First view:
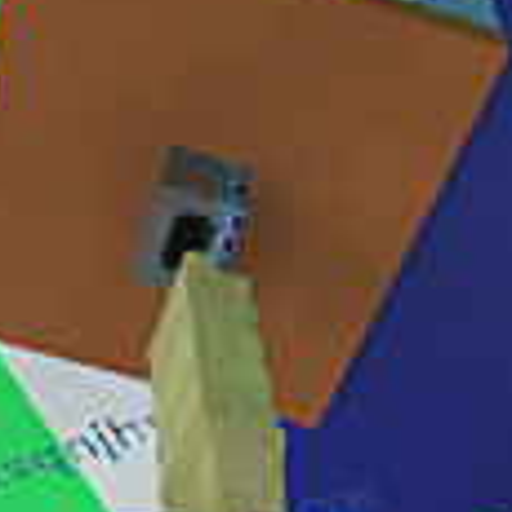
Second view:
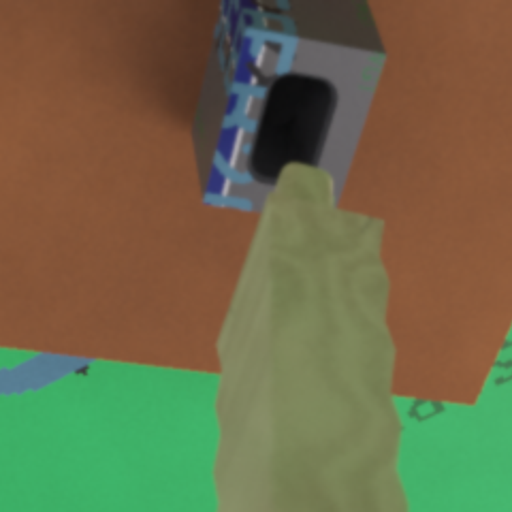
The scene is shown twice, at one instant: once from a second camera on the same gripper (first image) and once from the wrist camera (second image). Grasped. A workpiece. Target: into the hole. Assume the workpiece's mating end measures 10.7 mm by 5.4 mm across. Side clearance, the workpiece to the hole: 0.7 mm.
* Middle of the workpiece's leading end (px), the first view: [191, 278]
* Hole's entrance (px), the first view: [187, 245]
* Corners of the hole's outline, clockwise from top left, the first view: [178, 211], [216, 222], [195, 277], [159, 266]
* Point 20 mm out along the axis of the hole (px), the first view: [181, 309]
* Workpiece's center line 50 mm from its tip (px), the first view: [216, 463]
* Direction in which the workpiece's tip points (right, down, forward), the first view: [-0.06, -0.66, 0.74]
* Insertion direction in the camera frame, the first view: [0.06, -0.70, 0.71]
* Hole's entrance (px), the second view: [291, 131]
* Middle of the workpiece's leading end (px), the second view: [294, 207]
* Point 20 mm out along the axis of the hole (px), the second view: [318, 238]
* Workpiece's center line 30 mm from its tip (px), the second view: [299, 408]
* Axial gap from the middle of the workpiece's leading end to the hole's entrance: 12.4 mm
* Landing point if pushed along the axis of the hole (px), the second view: [279, 143]
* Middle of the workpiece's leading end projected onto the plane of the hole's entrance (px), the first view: [195, 239]
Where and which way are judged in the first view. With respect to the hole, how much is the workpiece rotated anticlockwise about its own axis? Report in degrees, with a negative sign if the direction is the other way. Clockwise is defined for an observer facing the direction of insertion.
-2
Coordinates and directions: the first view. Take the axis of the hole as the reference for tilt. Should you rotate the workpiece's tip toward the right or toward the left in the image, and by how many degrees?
Toward the right, 7°
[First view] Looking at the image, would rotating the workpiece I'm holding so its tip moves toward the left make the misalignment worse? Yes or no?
Yes
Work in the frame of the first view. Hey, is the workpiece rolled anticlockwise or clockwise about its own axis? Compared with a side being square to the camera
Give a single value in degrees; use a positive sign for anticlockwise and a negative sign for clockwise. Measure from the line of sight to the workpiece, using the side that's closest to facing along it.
-26
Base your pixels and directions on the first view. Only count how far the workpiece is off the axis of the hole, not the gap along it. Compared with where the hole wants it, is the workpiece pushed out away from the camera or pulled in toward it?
Pulled in
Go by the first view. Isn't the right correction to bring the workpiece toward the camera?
No
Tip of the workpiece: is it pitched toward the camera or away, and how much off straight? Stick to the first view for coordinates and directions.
Away, 3°
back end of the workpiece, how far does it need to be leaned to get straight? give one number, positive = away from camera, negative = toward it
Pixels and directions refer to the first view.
+3°
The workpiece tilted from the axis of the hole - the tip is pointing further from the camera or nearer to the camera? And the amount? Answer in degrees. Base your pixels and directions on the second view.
Nearer, 1°
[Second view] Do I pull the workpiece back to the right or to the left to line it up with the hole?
right
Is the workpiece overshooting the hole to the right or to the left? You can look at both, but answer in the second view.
left
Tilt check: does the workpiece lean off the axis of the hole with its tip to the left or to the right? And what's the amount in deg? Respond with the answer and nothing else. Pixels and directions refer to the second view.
Right, 7°
